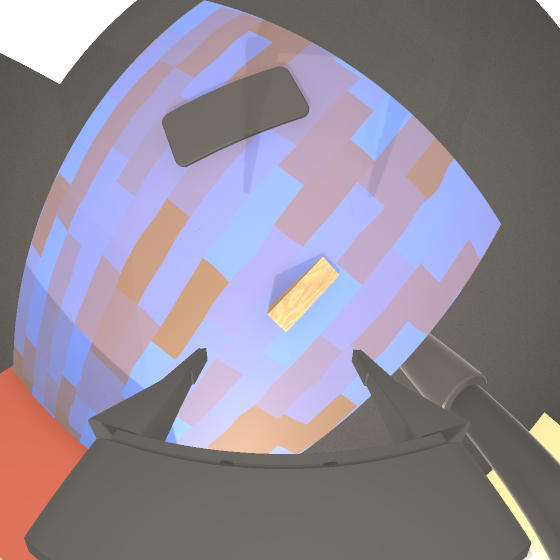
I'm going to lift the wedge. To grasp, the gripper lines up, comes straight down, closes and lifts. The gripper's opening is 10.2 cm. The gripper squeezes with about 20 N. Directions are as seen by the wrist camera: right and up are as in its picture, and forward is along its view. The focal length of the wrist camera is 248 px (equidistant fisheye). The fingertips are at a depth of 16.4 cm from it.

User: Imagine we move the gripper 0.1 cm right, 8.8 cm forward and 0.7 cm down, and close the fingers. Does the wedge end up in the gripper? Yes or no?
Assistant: No

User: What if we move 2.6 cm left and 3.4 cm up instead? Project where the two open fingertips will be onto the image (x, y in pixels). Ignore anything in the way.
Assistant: [170, 305] and [316, 308]

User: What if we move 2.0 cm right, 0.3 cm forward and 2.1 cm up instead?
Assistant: [234, 325] and [378, 324]

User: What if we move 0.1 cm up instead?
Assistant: [207, 352] and [352, 354]

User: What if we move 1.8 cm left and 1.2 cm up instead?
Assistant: [182, 336] and [327, 340]
